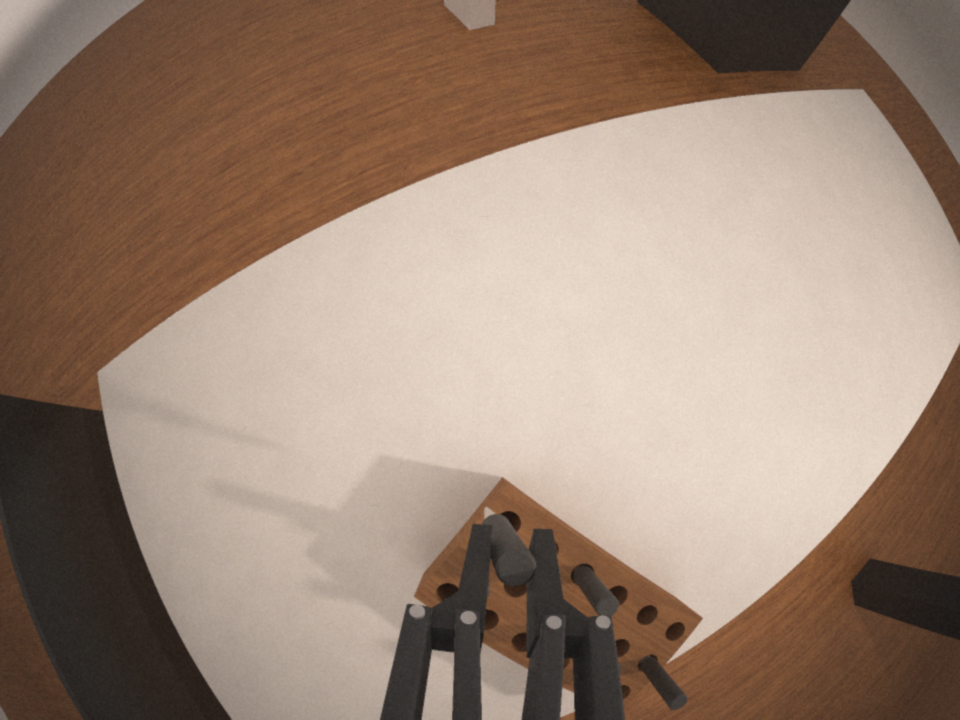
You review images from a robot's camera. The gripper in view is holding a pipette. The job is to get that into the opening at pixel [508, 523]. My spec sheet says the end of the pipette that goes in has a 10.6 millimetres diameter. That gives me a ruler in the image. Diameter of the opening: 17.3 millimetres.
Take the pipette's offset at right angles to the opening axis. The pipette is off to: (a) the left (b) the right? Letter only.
a
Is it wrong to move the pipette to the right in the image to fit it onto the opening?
No
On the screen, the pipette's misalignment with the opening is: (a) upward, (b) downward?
(a) upward
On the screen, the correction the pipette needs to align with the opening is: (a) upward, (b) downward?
(b) downward
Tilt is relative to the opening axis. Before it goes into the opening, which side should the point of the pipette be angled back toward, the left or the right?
It should be angled back toward the right.
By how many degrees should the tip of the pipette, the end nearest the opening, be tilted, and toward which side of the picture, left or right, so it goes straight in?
5° to the right
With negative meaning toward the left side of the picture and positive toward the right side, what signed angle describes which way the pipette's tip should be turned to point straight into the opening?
+5°
